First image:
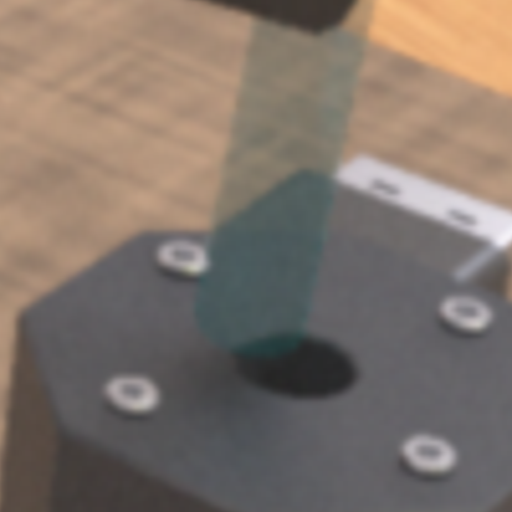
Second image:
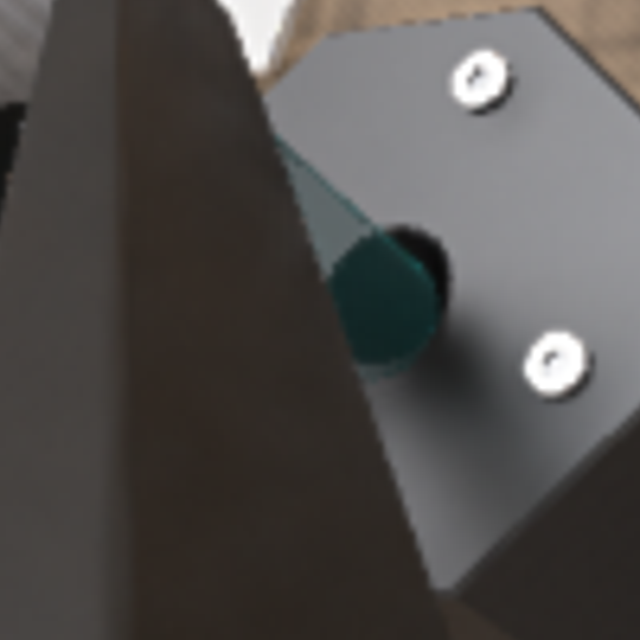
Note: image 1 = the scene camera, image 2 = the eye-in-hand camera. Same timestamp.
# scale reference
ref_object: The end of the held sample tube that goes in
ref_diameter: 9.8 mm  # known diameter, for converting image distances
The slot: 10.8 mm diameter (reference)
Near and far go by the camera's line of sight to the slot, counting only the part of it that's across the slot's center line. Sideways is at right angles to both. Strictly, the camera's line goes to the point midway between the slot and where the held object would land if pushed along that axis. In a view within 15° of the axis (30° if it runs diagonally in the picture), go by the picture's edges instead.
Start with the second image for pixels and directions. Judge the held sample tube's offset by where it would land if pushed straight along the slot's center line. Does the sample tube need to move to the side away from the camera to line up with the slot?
Yes

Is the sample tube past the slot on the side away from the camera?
No
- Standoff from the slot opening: 3 mm
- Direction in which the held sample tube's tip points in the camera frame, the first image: [-0.13, 0.90, 0.41]
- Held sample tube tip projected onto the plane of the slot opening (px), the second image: (406, 340)
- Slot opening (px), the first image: (295, 364)
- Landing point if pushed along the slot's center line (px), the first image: (243, 358)
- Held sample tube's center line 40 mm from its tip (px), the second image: (71, 50)
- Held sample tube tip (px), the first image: (247, 329)

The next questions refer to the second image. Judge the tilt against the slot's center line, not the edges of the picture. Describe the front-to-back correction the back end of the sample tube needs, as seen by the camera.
Leaning toward the camera

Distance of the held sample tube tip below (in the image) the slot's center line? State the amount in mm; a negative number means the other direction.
2

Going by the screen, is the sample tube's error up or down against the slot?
The error is down on the screen.
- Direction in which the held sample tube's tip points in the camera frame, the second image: [0.57, 0.54, 0.62]
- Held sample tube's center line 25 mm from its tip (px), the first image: (298, 82)
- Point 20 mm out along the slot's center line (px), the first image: (323, 166)
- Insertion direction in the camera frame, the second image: [0.56, 0.50, 0.66]
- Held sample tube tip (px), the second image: (386, 324)
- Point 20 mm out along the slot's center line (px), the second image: (245, 179)
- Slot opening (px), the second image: (385, 294)
